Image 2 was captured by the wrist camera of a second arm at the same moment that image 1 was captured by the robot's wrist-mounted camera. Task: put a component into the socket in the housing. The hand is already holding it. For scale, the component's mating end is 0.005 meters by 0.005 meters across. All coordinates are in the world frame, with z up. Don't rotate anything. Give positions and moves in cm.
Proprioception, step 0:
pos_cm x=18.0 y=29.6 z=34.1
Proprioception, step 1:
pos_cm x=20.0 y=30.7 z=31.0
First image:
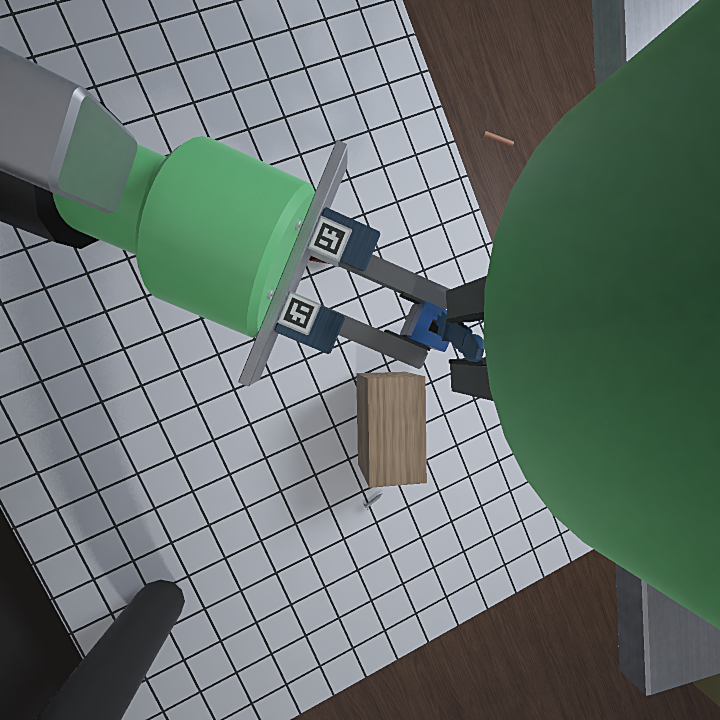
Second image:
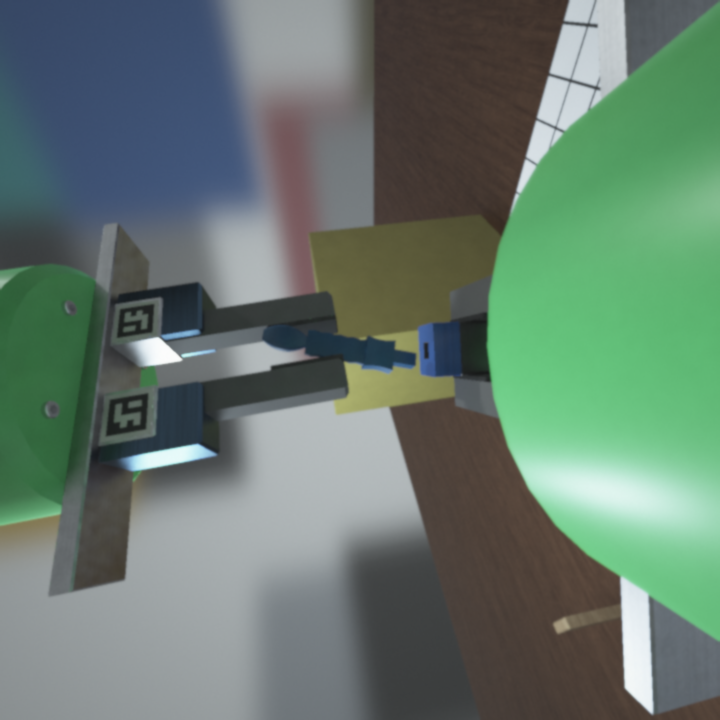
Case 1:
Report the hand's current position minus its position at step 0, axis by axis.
x=2.0 y=1.1 z=-3.1
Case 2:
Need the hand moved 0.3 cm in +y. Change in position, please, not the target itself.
x=0.0 y=0.3 z=0.0
